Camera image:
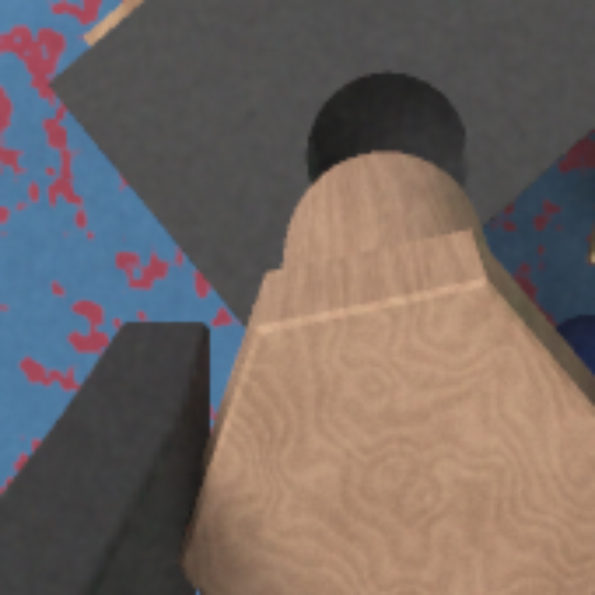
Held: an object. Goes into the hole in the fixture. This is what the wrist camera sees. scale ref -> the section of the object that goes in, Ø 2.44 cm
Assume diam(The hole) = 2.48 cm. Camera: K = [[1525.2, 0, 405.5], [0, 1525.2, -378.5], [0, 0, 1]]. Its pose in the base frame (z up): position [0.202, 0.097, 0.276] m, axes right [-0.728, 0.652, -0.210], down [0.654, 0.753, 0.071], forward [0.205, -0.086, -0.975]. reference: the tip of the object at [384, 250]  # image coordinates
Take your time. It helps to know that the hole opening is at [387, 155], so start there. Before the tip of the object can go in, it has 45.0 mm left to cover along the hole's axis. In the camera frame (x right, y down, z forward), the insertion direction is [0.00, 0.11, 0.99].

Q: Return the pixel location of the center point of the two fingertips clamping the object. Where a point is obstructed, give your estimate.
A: [406, 430]
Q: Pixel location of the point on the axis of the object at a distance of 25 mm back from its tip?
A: [390, 318]
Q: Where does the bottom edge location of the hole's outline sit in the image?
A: [387, 240]
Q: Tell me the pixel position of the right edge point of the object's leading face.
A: [466, 249]
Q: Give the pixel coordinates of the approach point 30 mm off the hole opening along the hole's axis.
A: [385, 208]
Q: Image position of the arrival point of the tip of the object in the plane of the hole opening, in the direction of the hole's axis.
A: [388, 163]
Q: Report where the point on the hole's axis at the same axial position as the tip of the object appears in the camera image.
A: [383, 241]
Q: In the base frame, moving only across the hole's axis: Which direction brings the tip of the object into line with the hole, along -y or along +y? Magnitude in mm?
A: 0.9 mm -y
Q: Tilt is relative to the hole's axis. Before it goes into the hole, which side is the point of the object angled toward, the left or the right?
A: It's angled toward the left.
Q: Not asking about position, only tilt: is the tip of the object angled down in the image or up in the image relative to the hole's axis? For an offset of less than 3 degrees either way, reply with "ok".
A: ok
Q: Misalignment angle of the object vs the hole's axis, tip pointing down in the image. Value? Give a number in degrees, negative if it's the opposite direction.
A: 0
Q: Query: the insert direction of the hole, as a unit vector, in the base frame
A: [0.28, 0.00, -0.96]
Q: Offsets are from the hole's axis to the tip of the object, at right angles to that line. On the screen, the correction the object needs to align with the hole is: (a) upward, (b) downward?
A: (a) upward
